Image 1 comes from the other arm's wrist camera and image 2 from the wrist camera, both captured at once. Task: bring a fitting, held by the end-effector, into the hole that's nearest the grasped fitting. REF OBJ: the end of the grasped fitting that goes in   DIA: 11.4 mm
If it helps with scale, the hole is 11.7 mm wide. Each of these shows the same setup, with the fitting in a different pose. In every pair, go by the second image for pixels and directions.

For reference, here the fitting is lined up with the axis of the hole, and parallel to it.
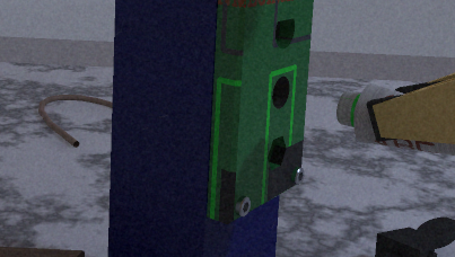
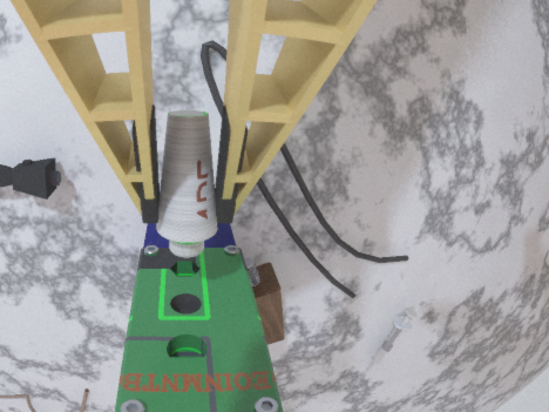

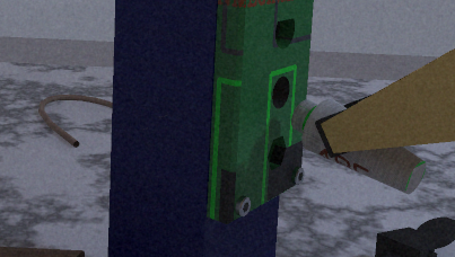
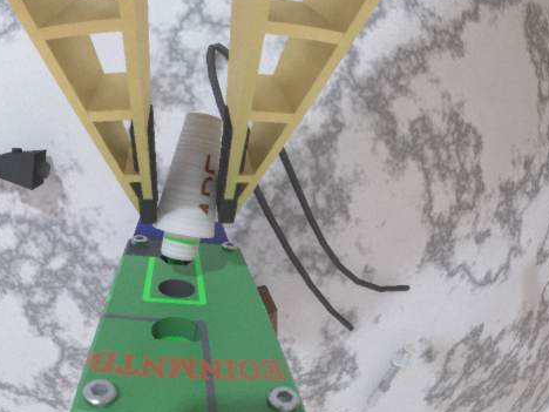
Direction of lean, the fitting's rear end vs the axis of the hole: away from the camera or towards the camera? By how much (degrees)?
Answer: Away, 12.3 degrees

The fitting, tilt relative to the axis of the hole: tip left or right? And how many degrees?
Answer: Left, 5.5 degrees

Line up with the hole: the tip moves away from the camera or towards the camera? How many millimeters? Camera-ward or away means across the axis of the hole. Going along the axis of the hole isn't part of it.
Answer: Towards, 6.0 mm

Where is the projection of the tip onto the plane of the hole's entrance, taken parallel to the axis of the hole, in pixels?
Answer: (176, 279)

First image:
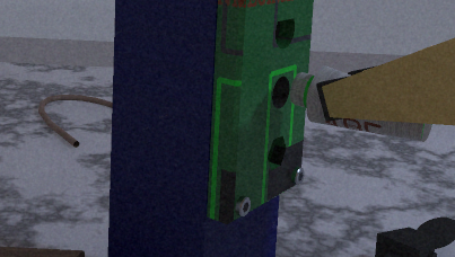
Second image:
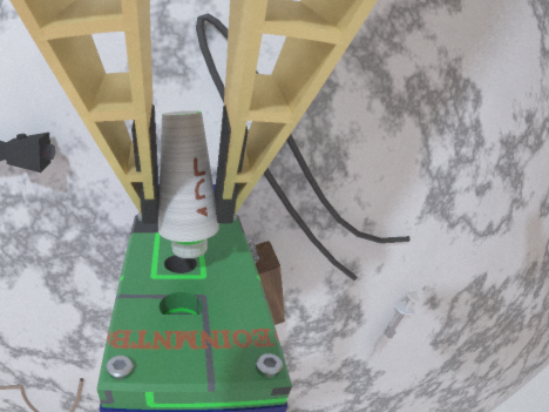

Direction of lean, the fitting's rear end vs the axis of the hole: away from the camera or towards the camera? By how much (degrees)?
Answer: Away, 3.5 degrees

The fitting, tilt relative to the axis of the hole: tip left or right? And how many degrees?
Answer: Right, 3.6 degrees

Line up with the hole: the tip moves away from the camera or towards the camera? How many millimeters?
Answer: Away, 3.7 mm

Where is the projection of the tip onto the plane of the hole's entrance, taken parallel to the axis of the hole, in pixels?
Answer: (189, 269)

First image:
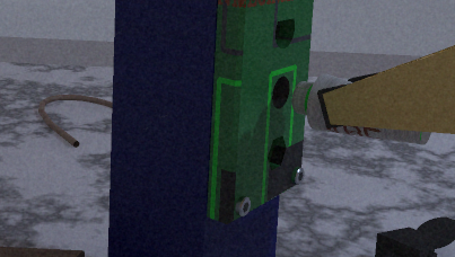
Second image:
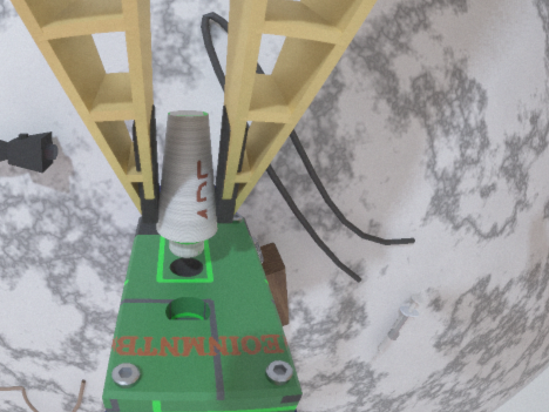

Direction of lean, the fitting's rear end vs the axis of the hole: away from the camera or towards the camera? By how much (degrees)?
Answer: 0.0 degrees

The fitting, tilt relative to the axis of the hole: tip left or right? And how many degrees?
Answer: 0.0 degrees

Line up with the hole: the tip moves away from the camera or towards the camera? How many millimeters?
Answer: 0.0 mm

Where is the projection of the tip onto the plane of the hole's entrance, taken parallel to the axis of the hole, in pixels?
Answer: (186, 266)
